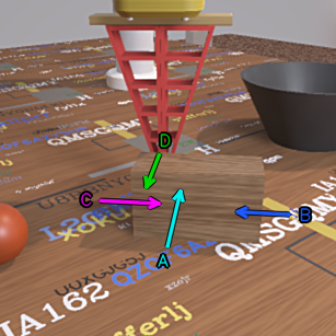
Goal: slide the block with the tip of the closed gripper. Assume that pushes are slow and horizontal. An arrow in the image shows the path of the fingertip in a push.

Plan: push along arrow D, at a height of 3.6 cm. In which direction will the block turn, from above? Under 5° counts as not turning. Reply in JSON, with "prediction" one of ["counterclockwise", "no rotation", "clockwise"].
{"prediction": "counterclockwise"}
